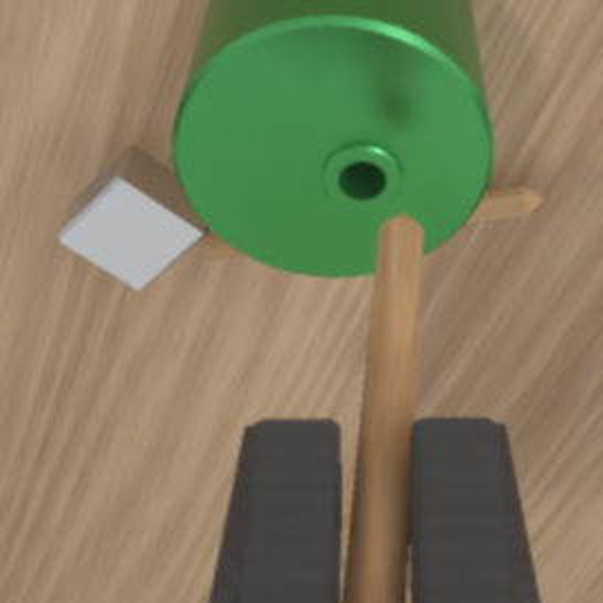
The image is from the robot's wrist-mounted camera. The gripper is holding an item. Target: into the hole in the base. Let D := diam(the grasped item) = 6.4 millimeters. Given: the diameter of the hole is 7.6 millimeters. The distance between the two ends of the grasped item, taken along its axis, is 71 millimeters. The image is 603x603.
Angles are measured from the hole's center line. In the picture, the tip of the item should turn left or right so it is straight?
left
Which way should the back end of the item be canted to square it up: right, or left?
It should be canted right.
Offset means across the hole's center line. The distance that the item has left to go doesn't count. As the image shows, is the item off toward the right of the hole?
Yes
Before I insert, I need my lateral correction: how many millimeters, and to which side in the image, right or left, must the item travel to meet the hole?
6 mm, left
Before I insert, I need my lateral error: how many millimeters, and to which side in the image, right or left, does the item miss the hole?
6 mm, right
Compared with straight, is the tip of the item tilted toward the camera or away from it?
The tip is tilted 2.2° toward the camera.
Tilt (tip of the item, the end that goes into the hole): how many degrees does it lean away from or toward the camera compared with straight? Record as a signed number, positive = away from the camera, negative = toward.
-2.2°
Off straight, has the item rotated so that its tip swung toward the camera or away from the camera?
Toward the camera
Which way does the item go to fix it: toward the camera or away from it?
Away from the camera, 2 mm.
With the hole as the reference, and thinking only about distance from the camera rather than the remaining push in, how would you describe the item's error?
Closer to the camera than the target
